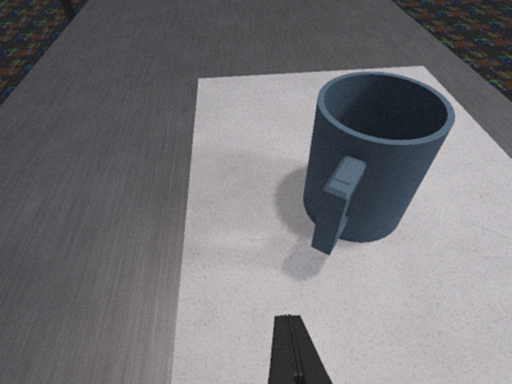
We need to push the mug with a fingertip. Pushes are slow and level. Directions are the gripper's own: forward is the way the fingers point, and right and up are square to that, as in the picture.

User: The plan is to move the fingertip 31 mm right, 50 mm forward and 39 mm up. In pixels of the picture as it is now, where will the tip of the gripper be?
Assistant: [338, 194]

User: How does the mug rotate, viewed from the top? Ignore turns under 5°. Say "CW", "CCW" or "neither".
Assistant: neither

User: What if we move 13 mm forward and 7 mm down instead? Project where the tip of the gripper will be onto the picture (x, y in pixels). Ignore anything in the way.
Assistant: [284, 322]

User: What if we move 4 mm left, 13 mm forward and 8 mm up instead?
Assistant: [274, 286]
